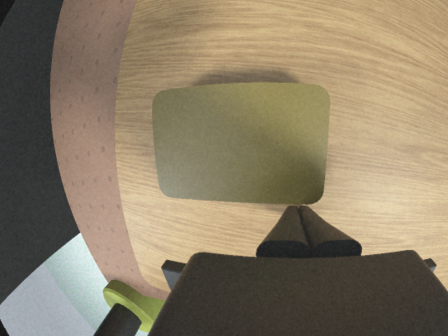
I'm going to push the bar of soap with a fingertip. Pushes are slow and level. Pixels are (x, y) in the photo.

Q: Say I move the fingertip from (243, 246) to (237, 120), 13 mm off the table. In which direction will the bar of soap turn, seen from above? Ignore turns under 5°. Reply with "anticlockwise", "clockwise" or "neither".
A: neither
